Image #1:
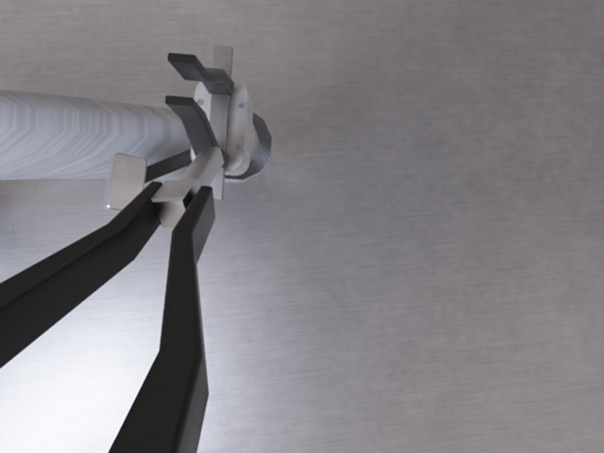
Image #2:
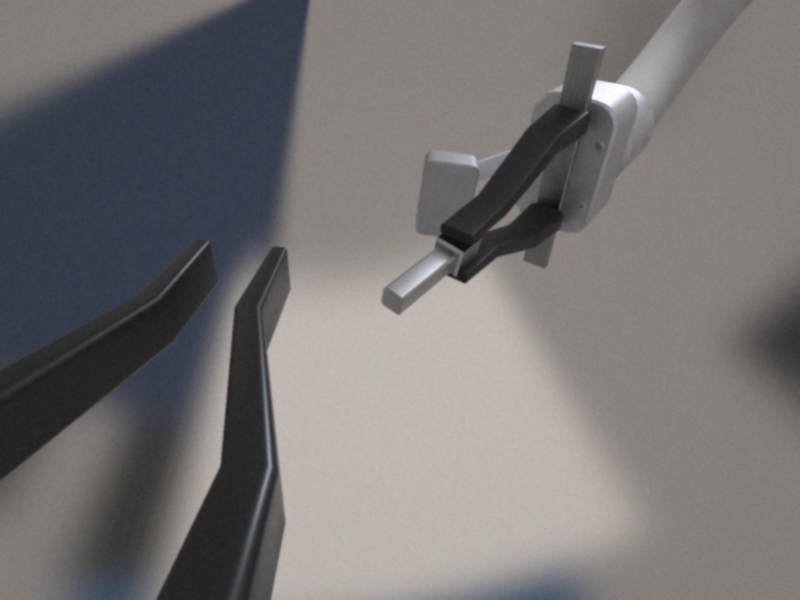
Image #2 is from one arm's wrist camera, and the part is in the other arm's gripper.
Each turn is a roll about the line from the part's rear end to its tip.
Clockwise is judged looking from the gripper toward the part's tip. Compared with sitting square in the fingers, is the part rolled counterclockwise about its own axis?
Yes
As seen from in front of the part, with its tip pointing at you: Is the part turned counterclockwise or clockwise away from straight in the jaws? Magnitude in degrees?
Clockwise, 9.2 degrees
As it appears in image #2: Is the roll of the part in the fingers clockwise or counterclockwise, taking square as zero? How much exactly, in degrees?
Clockwise, 9.2 degrees
